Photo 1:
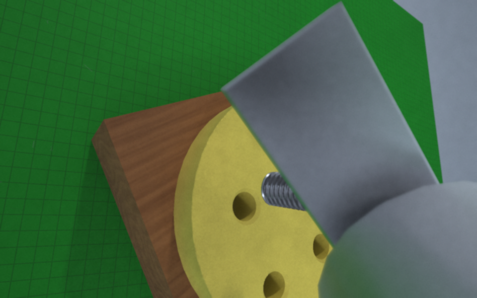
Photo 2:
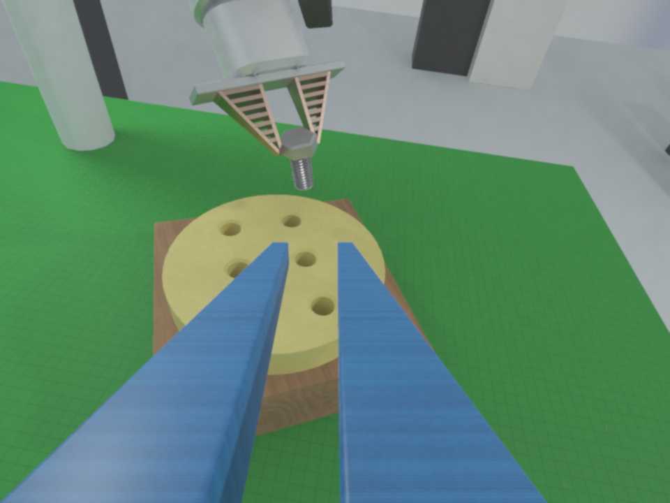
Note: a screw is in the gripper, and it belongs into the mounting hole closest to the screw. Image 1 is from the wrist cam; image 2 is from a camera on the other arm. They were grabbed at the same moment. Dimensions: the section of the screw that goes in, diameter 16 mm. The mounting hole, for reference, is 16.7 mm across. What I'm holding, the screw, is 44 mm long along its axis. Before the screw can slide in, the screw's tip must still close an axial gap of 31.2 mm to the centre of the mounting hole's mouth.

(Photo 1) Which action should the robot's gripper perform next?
Swing the screw's back end 7 degrees toward the top of the picture and 6 degrees toward the viewer, pivoting on its tip. Shift the screw 8.7 mm toward the bottom of the picture and 7.6 mm away from the viewer. Then push it straight in.
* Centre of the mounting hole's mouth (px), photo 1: (246, 206)
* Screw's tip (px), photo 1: (272, 188)
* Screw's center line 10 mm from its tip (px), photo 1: (289, 190)
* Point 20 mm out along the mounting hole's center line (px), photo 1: (269, 206)
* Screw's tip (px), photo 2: (304, 184)
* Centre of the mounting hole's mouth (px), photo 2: (291, 219)
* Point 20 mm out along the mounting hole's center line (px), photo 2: (291, 200)
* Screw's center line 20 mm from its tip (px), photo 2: (301, 164)
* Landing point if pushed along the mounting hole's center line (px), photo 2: (302, 214)
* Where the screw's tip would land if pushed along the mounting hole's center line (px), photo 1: (235, 191)

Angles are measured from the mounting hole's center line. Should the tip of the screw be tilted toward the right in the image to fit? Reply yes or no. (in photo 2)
no

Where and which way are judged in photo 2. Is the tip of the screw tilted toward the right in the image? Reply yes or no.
yes
